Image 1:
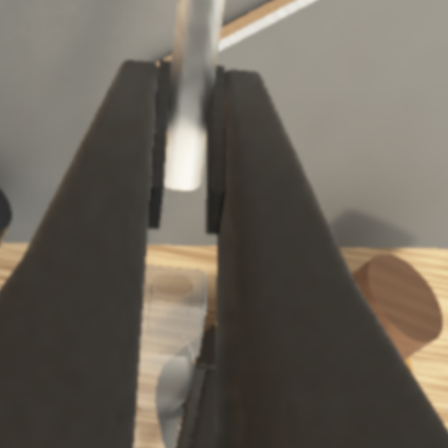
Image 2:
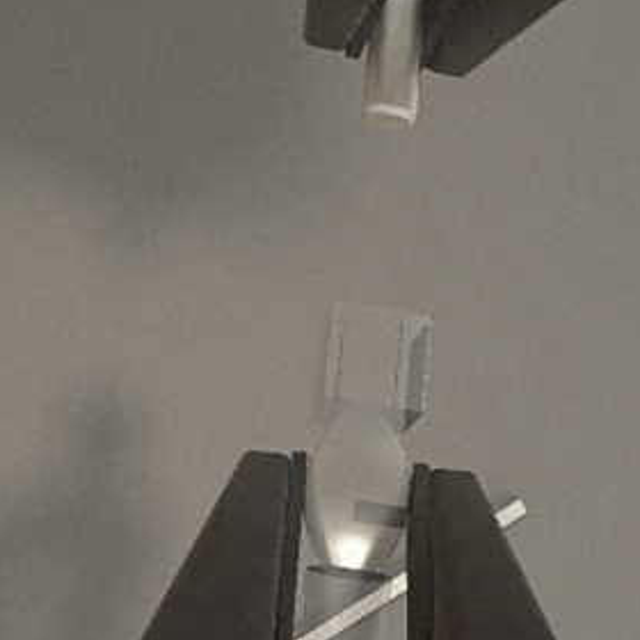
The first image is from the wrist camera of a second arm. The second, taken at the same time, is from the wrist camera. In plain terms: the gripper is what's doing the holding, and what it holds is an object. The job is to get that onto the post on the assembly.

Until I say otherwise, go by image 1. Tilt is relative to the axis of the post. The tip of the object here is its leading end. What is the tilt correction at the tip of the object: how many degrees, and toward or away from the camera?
1.8° away from the camera
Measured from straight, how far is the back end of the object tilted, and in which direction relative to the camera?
1.8°, away from the camera
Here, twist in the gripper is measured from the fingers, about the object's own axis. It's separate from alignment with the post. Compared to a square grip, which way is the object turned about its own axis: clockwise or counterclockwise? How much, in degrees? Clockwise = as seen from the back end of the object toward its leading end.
10.4° clockwise
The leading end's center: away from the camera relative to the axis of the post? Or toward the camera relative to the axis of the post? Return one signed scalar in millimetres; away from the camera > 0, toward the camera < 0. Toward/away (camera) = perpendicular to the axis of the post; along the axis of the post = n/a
3.6
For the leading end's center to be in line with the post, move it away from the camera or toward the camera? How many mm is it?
3.6 mm toward
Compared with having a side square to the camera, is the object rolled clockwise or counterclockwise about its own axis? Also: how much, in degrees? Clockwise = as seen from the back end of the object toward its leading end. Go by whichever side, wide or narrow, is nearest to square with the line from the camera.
3.2° clockwise
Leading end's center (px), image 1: (172, 284)
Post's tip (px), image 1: (179, 184)
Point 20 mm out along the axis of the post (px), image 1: (165, 297)
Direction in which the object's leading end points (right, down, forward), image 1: [0.08, -0.79, -0.61]
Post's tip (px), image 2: (388, 121)
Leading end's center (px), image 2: (372, 320)
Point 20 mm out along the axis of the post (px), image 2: (373, 300)
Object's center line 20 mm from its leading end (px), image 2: (355, 508)
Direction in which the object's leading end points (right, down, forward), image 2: [0.09, -0.97, 0.21]
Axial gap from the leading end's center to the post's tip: 20.5 mm
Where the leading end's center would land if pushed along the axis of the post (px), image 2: (387, 140)
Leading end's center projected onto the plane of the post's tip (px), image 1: (186, 169)
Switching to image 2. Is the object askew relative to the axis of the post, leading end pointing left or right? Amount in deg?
0.5° right
